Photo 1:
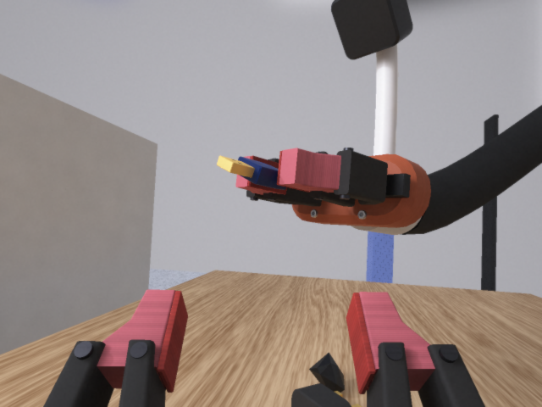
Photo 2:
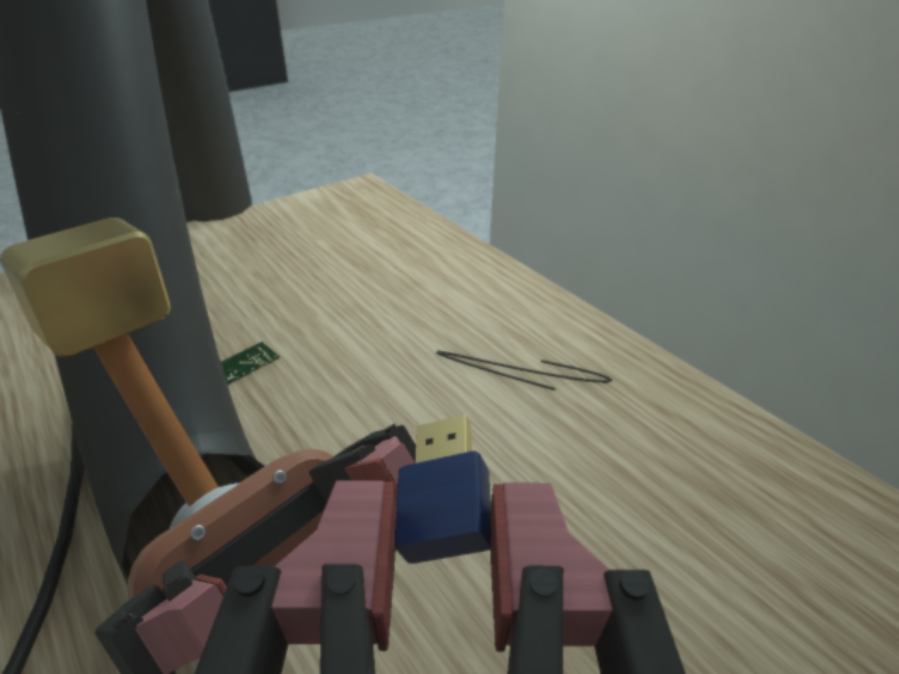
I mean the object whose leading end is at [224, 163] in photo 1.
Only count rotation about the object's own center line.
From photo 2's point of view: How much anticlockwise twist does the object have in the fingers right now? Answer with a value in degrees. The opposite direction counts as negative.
21

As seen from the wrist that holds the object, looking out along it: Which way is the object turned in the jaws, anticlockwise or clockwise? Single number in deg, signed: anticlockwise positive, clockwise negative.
21
